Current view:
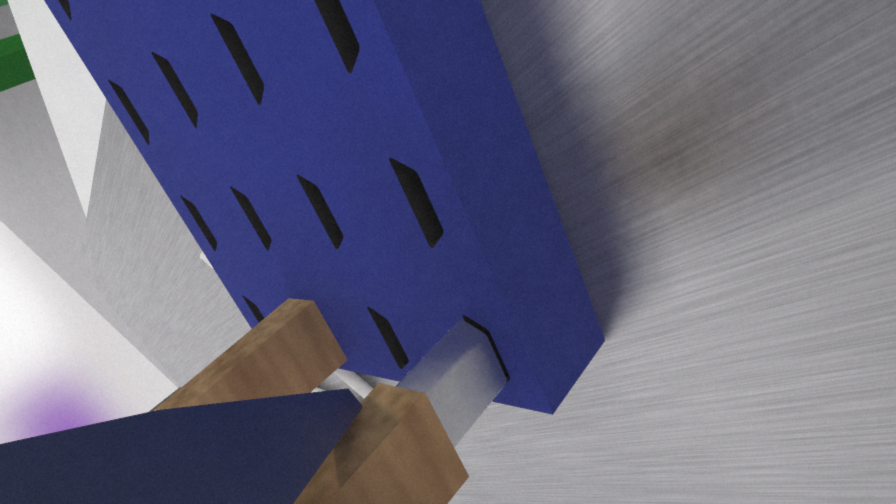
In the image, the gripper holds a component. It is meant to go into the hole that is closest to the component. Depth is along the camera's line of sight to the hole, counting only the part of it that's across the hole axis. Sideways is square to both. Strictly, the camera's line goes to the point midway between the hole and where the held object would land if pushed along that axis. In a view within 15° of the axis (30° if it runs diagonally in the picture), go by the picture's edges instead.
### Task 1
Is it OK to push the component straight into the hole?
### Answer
Yes. It's lined up and straight, so push it straight in.
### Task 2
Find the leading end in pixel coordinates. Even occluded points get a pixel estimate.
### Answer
x=487, y=356
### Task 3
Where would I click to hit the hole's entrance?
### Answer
x=489, y=353
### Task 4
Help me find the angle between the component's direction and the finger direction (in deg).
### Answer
50 degrees
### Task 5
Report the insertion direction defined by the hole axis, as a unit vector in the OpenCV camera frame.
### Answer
[0.59, -0.54, 0.60]
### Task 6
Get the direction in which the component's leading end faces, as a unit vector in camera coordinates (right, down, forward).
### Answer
[0.59, -0.54, 0.60]
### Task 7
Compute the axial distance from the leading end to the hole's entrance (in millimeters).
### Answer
1.0 mm
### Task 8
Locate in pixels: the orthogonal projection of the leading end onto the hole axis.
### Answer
x=486, y=356
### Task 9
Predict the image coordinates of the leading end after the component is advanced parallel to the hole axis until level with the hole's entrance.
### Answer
x=489, y=353
